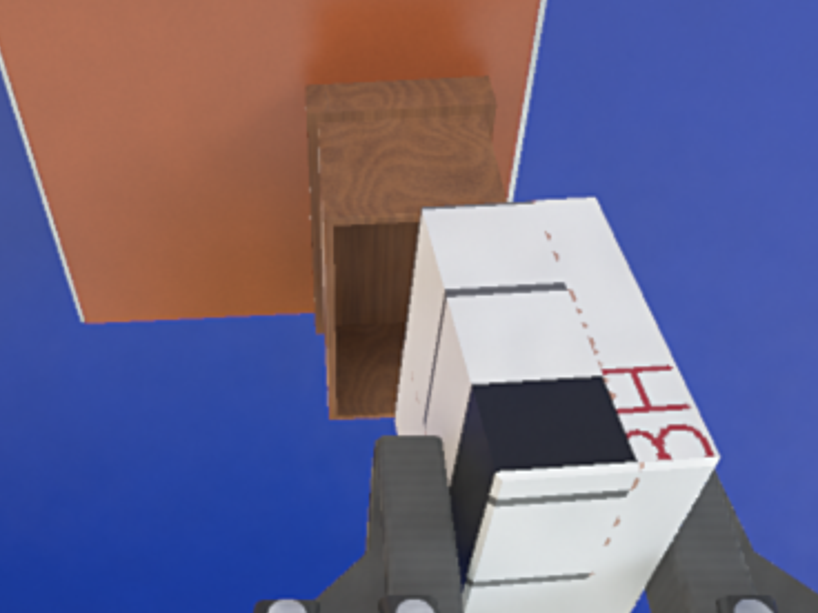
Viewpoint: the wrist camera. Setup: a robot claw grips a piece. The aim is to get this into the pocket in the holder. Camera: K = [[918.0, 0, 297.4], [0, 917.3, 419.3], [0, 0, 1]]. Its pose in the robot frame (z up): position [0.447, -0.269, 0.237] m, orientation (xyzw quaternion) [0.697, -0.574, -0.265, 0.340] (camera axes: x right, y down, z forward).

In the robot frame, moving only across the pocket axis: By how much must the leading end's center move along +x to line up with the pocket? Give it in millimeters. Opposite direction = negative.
-15
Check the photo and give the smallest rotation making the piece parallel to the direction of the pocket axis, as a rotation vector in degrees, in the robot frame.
[-3, -2, 0]
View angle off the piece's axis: 47°
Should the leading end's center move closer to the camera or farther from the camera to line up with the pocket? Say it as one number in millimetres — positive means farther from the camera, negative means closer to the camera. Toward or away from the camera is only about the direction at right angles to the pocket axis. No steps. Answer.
11
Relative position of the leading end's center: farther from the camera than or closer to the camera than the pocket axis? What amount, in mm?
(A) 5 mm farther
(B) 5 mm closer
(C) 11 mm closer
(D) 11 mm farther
C
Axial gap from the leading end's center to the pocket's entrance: 11 mm
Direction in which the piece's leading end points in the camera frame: [-0.09, -0.76, 0.64]
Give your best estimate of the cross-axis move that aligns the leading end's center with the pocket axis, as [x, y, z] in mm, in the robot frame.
[-15.2, 6.9, 0.0]
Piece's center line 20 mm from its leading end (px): (510, 411)
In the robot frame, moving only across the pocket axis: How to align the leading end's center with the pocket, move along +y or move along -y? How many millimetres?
7 mm +y
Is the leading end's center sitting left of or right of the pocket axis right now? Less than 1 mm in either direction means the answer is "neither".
Right
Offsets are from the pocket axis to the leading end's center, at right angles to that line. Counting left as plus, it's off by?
-13 mm
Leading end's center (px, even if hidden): (482, 319)
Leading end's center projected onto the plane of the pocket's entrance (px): (472, 272)
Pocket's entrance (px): (408, 328)
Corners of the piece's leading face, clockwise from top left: (425, 207), (587, 199), (527, 406), (398, 415)
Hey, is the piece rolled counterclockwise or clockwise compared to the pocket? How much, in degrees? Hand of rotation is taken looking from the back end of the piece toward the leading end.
2° clockwise
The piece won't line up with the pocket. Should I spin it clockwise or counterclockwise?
Spin it 2° counterclockwise.
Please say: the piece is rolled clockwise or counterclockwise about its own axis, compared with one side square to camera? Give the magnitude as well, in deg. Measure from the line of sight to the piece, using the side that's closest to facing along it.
21° clockwise
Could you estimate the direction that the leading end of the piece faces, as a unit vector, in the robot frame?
[-0.03, 0.06, -1.00]
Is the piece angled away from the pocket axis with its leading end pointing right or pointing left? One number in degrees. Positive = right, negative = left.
-4
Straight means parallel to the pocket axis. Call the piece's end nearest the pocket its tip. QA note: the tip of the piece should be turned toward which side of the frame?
Right
